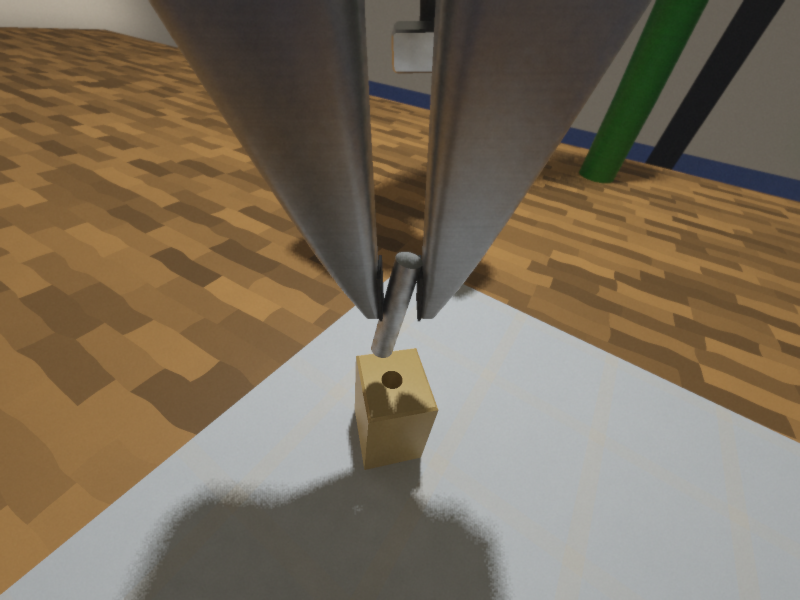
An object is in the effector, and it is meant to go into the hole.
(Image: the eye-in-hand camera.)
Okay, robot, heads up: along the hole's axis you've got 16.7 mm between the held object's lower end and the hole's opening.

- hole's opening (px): (392, 379)
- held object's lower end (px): (381, 349)
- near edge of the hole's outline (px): (391, 388)
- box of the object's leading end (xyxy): [371, 340, 392, 358]
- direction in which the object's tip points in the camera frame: [-0.23, 0.72, 0.65]
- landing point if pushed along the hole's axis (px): (378, 378)
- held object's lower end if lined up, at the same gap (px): (396, 350)
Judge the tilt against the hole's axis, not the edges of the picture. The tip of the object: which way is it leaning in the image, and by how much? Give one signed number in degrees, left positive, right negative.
7°
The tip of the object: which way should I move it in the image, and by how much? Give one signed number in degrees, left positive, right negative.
-7°
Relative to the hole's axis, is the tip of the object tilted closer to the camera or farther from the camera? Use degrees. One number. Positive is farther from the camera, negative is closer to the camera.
-1
